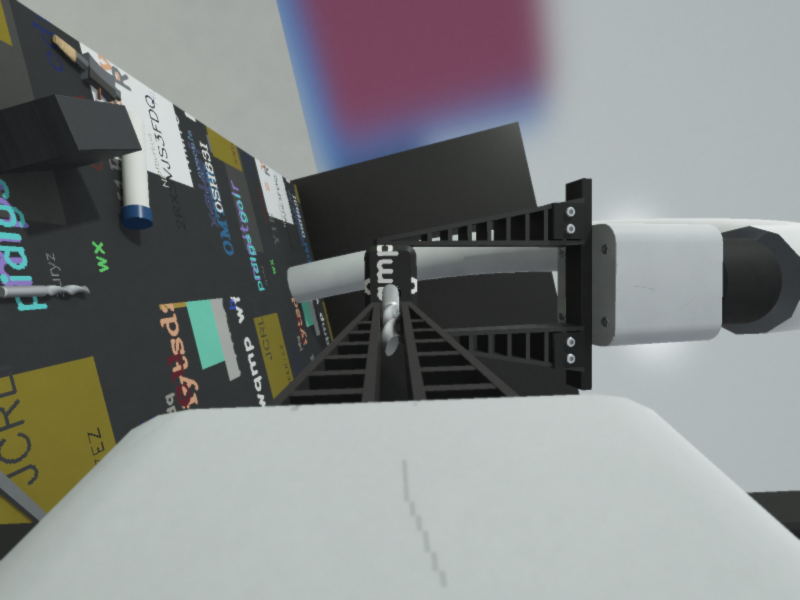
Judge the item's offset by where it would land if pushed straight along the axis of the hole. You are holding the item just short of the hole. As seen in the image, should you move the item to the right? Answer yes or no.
Yes
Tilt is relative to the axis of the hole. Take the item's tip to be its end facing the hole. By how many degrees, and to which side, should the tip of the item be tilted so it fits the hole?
2° to the right
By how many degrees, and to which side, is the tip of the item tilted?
2° to the left
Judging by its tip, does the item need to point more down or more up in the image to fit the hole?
down
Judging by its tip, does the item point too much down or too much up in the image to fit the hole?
up
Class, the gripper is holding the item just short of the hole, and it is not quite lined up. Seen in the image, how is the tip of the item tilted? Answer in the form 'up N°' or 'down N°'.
up 12°
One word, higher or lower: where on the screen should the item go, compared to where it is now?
lower
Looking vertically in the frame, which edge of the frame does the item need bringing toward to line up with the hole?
The bottom edge
